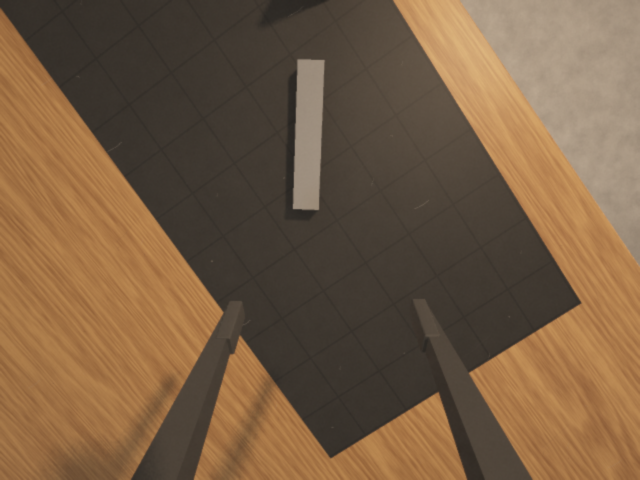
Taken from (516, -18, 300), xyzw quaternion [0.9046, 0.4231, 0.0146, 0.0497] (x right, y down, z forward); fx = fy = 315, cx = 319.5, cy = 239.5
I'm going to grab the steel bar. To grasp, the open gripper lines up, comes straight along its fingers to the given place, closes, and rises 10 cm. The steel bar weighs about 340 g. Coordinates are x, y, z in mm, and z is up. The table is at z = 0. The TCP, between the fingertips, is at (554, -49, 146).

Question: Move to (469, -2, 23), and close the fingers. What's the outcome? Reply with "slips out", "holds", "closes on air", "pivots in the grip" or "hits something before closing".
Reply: closes on air

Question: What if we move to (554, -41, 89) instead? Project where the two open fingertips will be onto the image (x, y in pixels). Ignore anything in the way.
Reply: (274, 273) and (396, 271)

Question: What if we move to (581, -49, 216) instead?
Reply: (243, 456) and (534, 454)

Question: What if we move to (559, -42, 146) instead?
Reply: (260, 307) and (426, 305)

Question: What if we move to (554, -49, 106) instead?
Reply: (260, 288) and (392, 286)
